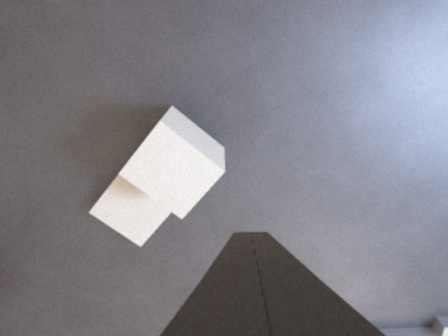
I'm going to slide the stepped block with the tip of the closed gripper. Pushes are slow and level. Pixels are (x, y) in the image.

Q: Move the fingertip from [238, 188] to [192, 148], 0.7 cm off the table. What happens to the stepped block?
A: It slides, and turns counterclockwise by about 30° (seen from above).
